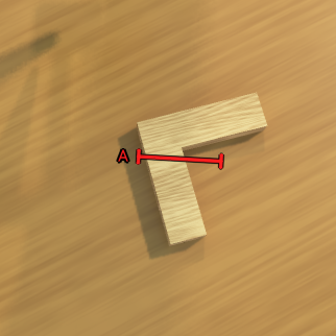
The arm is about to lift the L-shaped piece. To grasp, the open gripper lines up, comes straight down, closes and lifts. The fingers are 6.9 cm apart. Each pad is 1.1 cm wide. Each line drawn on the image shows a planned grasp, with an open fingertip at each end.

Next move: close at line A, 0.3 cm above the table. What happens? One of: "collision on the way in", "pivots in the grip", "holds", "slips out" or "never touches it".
holds
